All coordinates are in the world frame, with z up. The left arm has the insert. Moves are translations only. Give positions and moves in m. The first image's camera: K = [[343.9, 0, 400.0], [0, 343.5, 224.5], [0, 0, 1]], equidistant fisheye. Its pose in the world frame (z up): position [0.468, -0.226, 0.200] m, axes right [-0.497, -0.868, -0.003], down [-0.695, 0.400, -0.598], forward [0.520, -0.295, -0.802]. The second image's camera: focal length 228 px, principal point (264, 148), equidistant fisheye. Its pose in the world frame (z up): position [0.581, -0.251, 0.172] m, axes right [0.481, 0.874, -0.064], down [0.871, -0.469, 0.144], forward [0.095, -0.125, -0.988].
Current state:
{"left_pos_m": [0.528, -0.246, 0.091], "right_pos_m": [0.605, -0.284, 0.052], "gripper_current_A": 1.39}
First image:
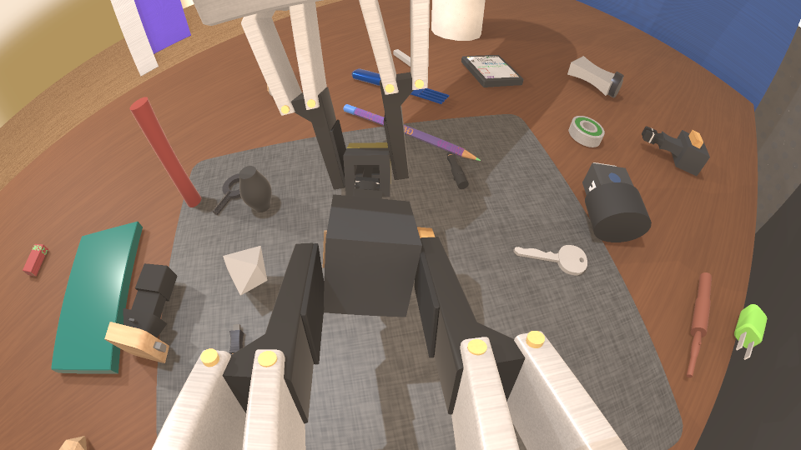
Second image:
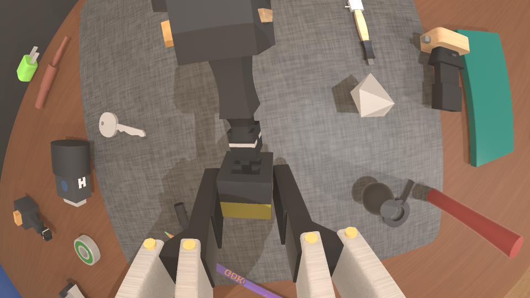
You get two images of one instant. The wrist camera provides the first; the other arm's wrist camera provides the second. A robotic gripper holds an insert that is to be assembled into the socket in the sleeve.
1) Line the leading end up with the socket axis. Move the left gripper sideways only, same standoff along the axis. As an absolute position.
[0.529, -0.247, 0.095]

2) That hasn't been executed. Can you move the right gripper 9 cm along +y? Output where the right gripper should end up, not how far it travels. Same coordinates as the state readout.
[0.605, -0.194, 0.052]
